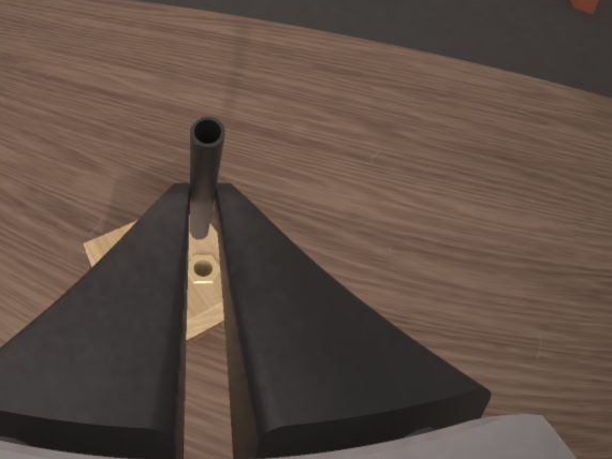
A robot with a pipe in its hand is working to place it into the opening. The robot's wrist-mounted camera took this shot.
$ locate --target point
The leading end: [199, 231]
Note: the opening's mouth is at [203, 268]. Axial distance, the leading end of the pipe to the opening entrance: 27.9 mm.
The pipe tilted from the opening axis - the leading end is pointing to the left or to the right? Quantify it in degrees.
1° left
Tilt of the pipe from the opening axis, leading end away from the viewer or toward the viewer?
Away
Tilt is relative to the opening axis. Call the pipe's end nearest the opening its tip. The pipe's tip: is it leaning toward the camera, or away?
away
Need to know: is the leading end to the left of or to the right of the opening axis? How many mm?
2.1 mm left
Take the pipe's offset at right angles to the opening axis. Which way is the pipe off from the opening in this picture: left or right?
left
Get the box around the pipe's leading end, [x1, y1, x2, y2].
[190, 222, 208, 239]
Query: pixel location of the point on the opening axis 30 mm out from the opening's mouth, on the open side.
[204, 233]
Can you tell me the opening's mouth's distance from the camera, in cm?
21.3 cm
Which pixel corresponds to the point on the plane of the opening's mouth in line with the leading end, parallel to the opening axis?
[198, 263]
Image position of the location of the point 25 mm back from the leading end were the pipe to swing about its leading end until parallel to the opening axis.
[199, 194]
